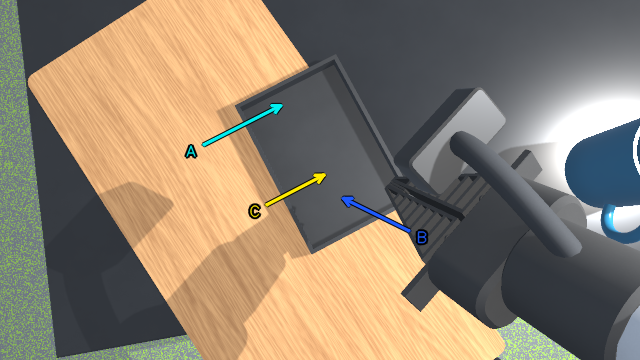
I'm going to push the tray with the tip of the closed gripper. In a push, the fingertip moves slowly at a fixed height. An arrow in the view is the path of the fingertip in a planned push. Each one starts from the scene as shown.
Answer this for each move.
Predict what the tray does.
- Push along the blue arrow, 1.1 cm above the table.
It slides, and turns clockwise by about 10° (seen from above).
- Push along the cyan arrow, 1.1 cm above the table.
It slides, and turns clockwise by about 25° (seen from above).
